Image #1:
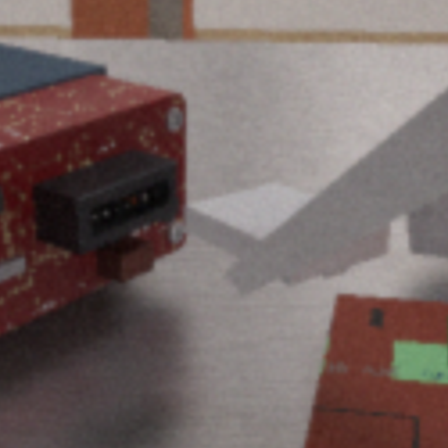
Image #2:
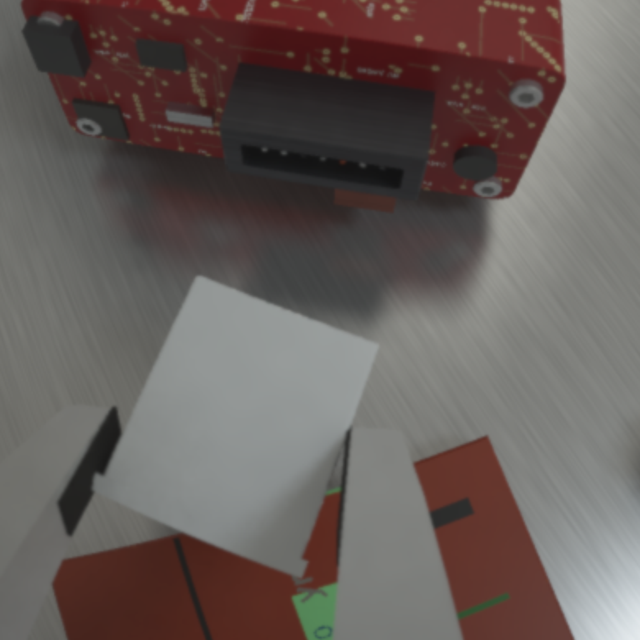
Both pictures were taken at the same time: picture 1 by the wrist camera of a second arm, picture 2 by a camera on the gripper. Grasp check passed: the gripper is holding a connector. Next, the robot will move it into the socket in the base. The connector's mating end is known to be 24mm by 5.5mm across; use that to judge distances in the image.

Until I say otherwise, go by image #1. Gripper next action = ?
Swing the connector's rear end 6° toward the top of the picture and 10° away from the viewer, pivoting on its leading end. Turn it 2° anticlockwise, as seen from its rear end. Move the connector 6 mm toward the bottom of the picture and 3 mm away from the viewer. Then push it straight in.
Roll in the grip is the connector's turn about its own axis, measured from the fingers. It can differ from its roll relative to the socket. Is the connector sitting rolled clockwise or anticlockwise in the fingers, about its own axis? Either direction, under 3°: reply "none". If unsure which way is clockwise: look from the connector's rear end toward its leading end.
Clockwise
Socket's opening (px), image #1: (131, 206)
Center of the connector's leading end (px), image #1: (231, 206)
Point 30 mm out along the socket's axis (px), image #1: (248, 241)
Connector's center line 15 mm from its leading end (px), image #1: (285, 229)
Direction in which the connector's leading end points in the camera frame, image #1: [-0.69, -0.38, 0.61]
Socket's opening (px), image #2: (321, 167)
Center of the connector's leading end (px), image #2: (286, 315)
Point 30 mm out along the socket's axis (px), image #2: (284, 359)
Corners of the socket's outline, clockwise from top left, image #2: (240, 143), (404, 169), (400, 189), (242, 165)
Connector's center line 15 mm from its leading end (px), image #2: (240, 425)
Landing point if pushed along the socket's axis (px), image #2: (320, 143)
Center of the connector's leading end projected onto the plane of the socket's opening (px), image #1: (129, 177)
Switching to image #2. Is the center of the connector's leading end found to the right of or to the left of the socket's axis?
Left
